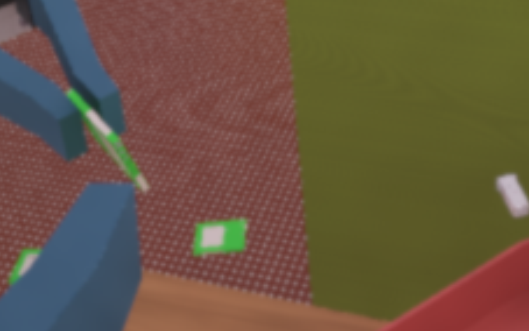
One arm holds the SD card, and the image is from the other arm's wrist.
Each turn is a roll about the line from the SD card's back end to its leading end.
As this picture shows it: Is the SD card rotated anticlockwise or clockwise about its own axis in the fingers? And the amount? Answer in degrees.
Anticlockwise, 16°
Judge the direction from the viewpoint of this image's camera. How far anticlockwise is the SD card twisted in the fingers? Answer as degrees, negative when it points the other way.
16
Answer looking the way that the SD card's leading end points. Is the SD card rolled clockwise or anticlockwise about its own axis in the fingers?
Clockwise
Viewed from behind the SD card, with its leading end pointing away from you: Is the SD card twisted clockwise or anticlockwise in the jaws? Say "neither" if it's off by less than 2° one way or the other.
Clockwise
